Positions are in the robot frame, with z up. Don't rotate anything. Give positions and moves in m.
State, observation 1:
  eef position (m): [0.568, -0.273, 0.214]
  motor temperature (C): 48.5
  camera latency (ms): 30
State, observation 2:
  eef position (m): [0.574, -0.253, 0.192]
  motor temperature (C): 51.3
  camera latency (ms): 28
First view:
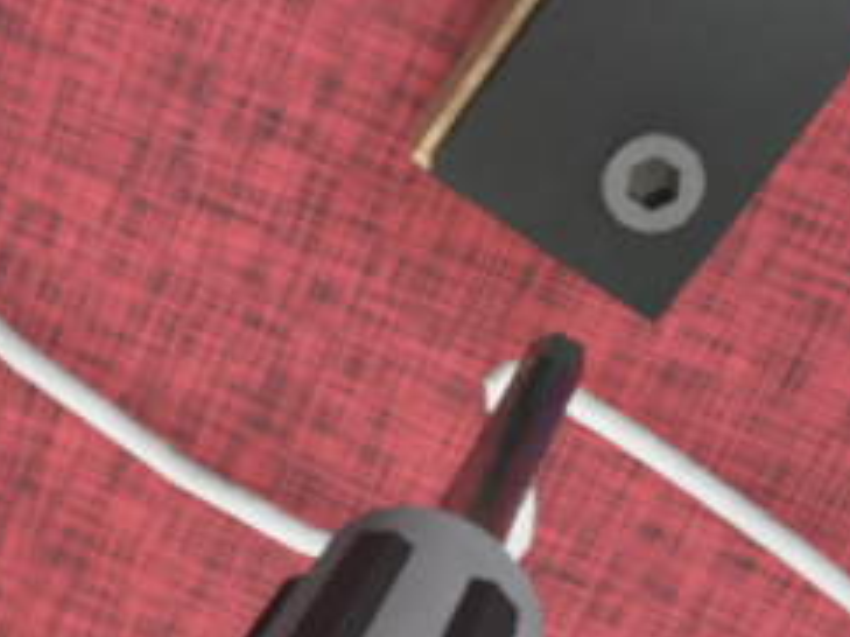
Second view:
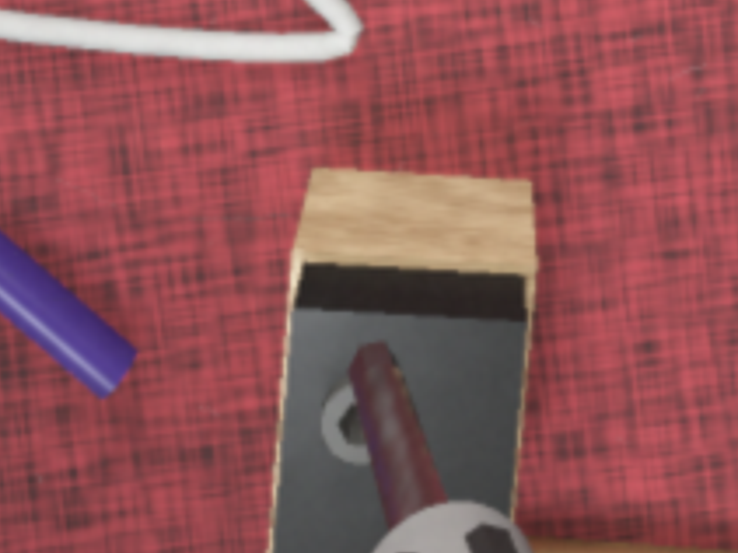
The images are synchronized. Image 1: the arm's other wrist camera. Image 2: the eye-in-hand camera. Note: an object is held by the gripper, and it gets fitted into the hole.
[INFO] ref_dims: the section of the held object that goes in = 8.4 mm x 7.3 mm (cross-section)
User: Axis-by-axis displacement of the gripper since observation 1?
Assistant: [0.006, 0.020, -0.022]
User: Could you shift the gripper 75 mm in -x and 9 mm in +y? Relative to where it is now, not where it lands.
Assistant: [-0.075, 0.009, 0.000]
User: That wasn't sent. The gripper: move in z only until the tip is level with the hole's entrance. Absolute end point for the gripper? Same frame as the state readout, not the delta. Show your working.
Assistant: Now at [0.574, -0.253, 0.192]
Move by [0.000, 0.000, -0.021]
x: 0.574 + 0.000 = 0.574
y: -0.253 + 0.000 = -0.253
z: 0.192 - 0.021 = 0.171
Final answer: [0.574, -0.253, 0.171]
